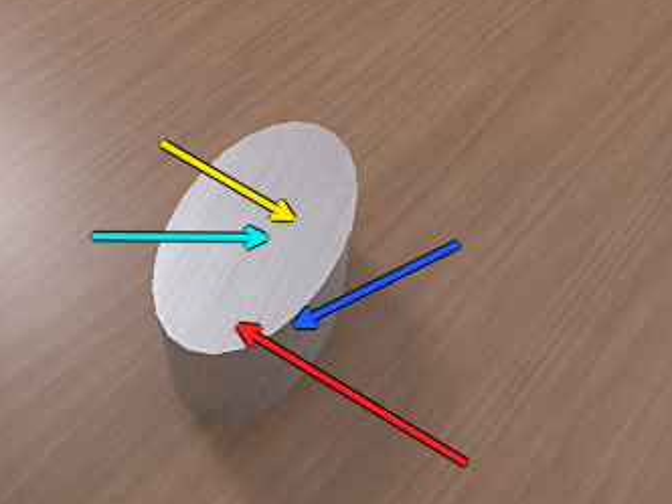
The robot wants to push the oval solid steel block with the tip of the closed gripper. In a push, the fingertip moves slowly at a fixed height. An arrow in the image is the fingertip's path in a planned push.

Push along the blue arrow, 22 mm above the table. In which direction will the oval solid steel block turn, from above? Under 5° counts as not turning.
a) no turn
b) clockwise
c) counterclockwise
b

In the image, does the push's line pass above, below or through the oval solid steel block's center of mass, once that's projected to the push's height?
Below it

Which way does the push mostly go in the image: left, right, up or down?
left

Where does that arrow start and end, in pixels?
From [457, 244] to [296, 324]
